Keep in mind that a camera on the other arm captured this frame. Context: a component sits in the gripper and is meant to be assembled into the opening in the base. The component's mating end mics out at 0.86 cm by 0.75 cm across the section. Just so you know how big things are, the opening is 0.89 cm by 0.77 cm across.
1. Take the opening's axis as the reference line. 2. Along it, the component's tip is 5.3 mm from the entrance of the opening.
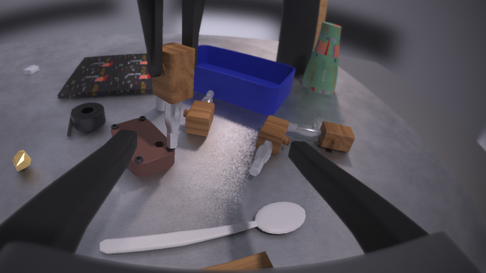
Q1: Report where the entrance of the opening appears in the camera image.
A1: x=159, y=144
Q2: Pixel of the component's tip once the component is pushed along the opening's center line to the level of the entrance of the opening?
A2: x=172, y=150
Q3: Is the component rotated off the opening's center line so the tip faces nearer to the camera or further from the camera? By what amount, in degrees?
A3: 0°
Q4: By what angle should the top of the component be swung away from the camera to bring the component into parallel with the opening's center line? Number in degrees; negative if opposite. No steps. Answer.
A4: 0
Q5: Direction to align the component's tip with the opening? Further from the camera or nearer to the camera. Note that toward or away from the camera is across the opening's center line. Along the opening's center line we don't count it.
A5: Further
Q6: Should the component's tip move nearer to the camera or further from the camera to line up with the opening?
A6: Further
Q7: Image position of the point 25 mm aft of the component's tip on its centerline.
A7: x=172, y=119
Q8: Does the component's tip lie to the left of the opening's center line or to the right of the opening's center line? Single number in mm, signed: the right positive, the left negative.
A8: 10.6
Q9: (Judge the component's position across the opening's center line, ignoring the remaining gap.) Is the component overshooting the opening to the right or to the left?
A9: right
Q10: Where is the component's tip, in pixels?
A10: x=172, y=145
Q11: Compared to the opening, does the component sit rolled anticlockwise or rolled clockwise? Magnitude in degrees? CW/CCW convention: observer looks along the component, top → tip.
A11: Can't tell exactly from this view: somewhere between 20° clockwise and 18° anticlockwise. I'd look again from closer, or from another side.
